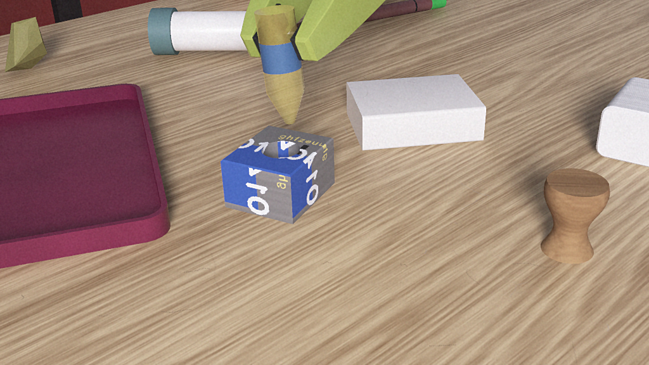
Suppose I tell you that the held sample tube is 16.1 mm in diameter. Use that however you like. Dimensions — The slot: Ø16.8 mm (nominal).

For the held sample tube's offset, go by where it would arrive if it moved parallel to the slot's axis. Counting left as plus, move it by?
4.7 mm
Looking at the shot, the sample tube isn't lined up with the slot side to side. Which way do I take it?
Left
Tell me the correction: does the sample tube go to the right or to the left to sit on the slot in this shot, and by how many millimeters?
To the left, 4.7 millimeters
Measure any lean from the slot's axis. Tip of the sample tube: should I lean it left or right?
Left.
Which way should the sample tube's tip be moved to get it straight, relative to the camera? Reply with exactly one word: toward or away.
away
